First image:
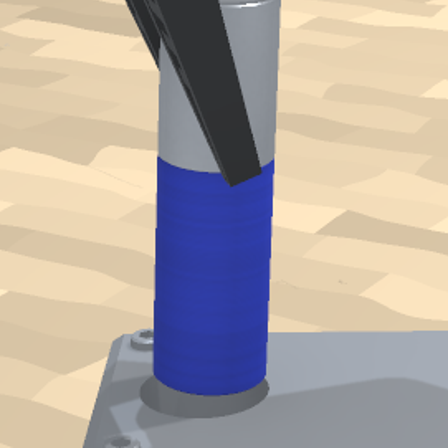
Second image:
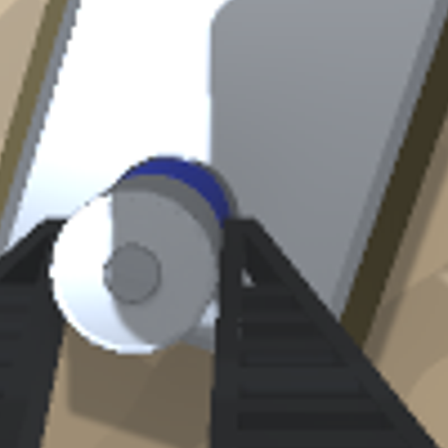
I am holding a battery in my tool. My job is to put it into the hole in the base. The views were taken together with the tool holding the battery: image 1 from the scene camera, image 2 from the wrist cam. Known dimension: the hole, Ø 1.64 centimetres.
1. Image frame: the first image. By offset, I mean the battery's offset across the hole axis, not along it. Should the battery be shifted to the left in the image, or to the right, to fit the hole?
It should be shifted to the left.
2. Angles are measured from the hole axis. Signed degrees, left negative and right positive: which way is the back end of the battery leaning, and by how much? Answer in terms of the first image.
+4°
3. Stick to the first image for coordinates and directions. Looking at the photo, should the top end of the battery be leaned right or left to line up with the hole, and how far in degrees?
Left, 4°
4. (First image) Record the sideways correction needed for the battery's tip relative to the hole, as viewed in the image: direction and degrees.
Right, 4°
